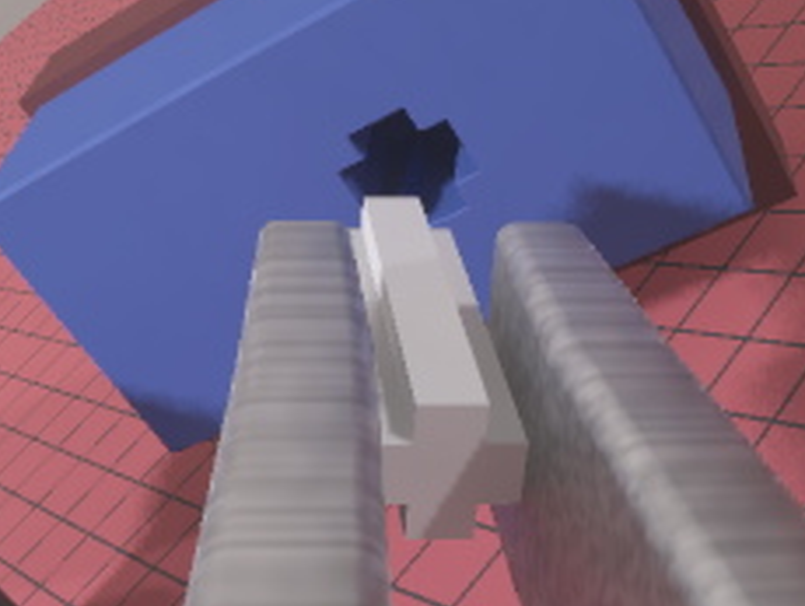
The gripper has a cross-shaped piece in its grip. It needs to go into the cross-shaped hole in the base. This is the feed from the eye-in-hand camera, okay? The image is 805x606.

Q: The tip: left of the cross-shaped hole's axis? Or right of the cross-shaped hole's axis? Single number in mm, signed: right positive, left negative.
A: 0
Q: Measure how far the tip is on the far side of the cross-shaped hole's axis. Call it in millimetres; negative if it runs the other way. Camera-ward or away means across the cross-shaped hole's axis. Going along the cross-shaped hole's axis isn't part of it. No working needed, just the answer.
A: 1
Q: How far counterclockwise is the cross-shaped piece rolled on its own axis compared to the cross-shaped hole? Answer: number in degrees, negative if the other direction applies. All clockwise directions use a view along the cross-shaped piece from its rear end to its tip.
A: -35
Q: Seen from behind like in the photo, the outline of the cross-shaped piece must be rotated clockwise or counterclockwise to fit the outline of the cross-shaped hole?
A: counterclockwise
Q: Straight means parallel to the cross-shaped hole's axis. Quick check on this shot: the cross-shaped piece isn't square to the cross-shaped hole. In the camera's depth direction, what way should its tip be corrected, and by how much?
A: Toward the camera, 10°
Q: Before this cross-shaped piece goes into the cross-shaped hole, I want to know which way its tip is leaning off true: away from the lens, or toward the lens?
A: Away from the lens
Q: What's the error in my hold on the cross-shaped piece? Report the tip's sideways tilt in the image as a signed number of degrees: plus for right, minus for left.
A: -11°
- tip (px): [387, 254]
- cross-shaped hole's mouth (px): [409, 172]
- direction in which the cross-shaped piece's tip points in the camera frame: [0.00, -0.49, 0.87]
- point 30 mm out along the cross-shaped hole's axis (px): [374, 346]
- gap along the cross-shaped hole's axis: 15 mm
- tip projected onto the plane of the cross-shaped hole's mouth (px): [403, 175]
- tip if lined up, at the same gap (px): [393, 250]
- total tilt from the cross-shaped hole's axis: 15°
